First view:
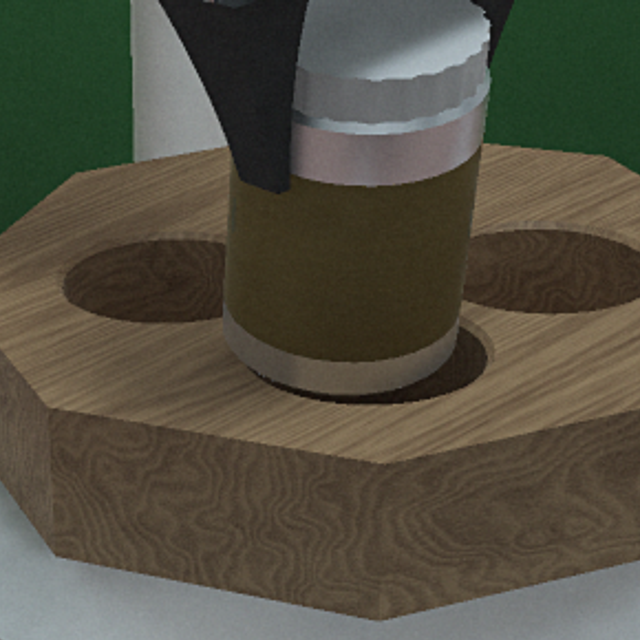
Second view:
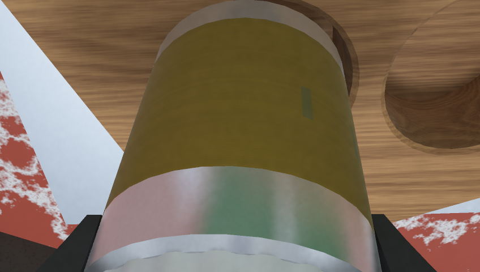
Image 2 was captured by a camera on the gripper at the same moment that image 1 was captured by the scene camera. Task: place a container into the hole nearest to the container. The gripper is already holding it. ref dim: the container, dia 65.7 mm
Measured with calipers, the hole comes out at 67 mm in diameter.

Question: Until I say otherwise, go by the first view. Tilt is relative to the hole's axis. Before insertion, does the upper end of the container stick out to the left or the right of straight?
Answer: right

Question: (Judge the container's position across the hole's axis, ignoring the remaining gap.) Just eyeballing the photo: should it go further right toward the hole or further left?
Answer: It should go further right.

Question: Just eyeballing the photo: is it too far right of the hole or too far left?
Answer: It's too far left.

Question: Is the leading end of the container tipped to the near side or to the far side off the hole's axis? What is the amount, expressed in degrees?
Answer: Far side, 9°

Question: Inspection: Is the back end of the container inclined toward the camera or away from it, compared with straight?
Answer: The back end is inclined 9° toward the camera.
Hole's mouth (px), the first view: [367, 349]
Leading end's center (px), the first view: [338, 333]
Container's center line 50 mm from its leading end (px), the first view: [352, 177]
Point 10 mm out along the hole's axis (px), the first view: [368, 316]
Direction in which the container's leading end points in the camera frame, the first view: [0.03, 0.76, 0.65]
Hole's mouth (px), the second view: [263, 89]
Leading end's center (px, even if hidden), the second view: [247, 83]
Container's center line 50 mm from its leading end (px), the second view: [239, 198]
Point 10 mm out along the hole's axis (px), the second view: [264, 104]
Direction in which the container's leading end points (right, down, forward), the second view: [0.06, -0.71, 0.70]
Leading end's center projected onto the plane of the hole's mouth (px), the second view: [247, 76]
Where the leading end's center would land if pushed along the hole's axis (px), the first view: [337, 349]

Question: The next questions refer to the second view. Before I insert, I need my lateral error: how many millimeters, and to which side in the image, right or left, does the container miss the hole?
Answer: 5.3 mm, left

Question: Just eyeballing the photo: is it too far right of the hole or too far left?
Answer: It's too far left.
